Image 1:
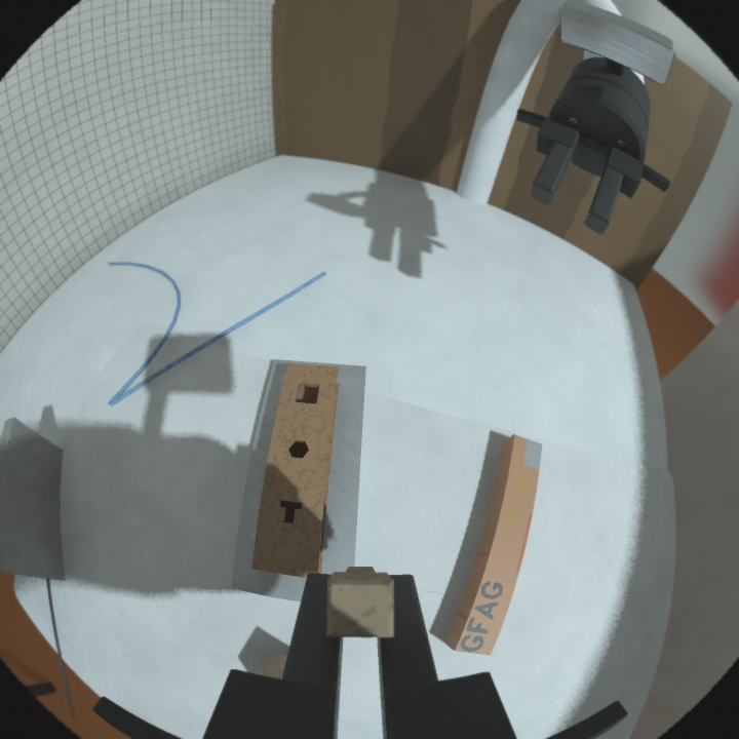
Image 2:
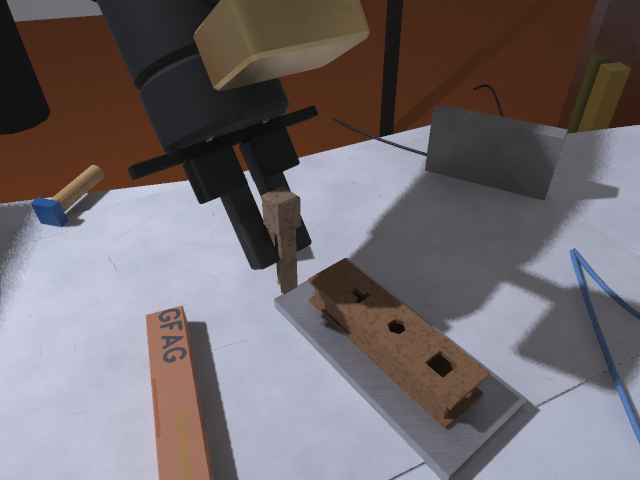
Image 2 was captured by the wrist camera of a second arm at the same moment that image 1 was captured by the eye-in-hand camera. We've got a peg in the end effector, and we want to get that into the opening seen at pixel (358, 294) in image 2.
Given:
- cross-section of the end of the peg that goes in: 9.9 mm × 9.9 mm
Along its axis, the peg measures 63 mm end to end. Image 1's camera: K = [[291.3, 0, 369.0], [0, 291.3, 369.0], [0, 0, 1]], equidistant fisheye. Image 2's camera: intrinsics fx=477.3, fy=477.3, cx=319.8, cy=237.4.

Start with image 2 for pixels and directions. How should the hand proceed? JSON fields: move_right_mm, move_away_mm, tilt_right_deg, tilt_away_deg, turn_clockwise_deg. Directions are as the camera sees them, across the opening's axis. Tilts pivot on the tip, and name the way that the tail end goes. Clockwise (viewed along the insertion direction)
{"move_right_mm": 42.4, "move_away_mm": -1.2, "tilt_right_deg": -2, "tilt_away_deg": -2, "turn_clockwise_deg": 2}
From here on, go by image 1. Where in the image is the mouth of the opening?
(289, 512)
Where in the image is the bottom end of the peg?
(360, 577)
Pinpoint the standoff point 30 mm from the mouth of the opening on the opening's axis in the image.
(274, 502)
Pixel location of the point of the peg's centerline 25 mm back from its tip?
(360, 585)
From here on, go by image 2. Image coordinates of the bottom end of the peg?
(285, 286)
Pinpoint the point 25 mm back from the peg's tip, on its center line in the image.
(283, 253)
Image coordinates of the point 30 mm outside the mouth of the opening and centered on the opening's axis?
(359, 256)
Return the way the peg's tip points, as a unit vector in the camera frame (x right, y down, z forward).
[0.00, 0.79, 0.61]
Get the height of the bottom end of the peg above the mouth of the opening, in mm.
7
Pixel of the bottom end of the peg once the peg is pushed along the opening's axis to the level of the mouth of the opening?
(286, 295)
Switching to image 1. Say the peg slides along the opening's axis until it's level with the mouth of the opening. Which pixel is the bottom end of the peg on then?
(359, 575)
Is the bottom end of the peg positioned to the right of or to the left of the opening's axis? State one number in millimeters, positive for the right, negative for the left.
32
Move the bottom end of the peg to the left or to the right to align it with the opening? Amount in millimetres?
32 mm left
